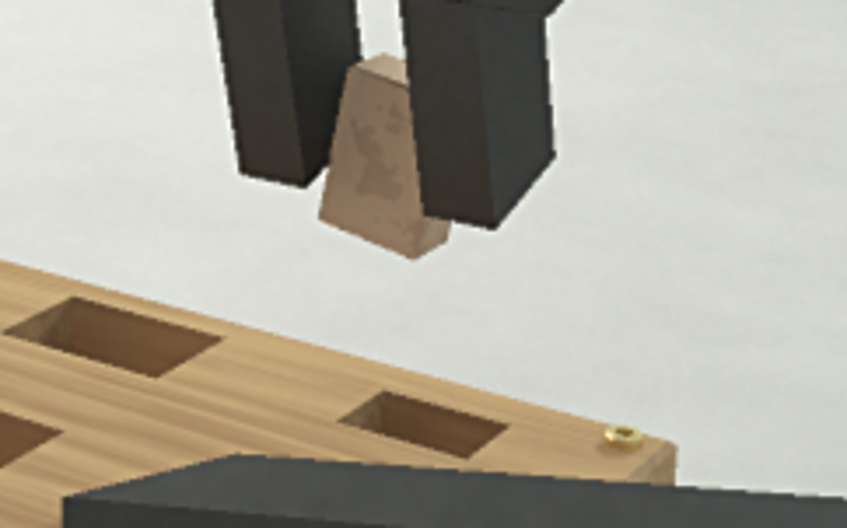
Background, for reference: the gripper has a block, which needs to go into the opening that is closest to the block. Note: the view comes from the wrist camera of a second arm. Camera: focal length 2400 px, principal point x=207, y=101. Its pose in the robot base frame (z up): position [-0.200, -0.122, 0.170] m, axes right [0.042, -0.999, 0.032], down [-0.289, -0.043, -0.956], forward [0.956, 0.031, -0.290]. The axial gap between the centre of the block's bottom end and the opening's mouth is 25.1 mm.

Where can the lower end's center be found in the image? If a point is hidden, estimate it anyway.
x=381, y=233

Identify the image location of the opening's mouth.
x=423, y=423

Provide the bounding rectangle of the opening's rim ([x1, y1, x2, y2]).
[335, 389, 511, 459]

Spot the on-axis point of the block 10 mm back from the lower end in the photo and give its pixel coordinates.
x=396, y=165

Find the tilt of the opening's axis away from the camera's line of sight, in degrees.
65.7

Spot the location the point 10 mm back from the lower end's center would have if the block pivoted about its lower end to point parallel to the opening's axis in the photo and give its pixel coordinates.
x=385, y=161

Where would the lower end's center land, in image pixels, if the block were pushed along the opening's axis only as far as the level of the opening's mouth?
x=371, y=407

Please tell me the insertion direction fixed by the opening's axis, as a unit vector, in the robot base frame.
[0.00, 0.00, -1.00]

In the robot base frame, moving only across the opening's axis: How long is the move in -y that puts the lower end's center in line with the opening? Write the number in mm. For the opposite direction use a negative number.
6.8

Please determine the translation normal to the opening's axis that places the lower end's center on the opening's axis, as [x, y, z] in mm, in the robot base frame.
[-4.4, -6.8, 0.0]

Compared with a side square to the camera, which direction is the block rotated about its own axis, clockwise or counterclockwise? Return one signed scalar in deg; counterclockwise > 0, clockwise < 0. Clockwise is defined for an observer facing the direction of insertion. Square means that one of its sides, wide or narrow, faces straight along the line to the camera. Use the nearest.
-24.3

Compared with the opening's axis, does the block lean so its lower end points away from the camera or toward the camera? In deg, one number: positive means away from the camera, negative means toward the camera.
3.9

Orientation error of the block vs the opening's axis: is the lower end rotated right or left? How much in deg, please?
8.5° left

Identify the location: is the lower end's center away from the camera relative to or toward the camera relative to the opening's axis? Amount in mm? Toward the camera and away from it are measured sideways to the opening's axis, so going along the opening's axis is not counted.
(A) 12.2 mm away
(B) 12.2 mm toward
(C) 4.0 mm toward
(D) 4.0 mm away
D

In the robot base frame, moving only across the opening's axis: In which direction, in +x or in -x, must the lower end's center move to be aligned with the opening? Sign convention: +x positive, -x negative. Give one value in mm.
-4.4
